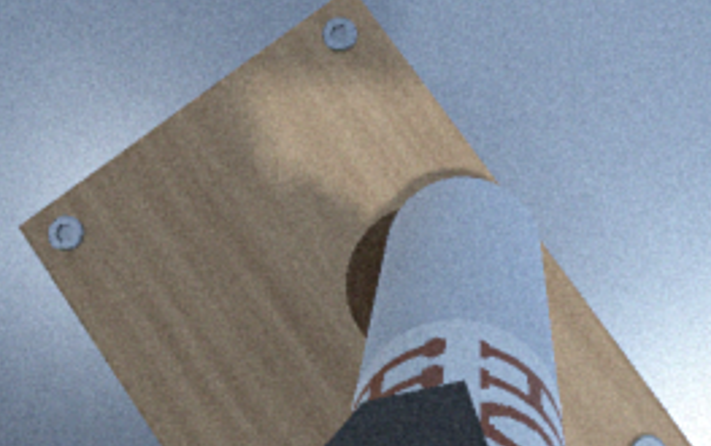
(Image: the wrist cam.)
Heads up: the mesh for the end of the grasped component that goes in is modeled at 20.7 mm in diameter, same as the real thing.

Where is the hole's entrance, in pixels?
(424, 282)
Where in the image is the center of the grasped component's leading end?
(463, 249)
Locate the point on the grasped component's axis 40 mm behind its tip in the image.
(459, 356)
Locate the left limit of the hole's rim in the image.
(345, 283)
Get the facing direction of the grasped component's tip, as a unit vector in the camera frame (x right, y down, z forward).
[0.00, -0.21, 0.98]
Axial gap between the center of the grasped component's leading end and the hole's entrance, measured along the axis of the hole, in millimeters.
Hard to tell when looking along the axis: about 0 to 13 mm. A look from the side would settle it.
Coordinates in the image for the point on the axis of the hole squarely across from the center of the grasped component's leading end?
(419, 279)
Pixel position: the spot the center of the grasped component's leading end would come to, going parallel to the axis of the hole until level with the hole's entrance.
(467, 253)
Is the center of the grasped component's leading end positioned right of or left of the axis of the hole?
right
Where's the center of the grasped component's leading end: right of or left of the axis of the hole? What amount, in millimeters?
right, 6.0 mm
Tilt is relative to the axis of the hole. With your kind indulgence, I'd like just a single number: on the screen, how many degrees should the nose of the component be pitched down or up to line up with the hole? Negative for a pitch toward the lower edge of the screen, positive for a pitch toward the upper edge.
-23.8°
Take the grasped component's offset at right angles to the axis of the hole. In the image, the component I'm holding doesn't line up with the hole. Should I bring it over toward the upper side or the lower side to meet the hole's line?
lower
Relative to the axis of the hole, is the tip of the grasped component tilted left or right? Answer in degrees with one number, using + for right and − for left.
-4.4
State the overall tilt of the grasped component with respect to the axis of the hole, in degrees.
24.3°
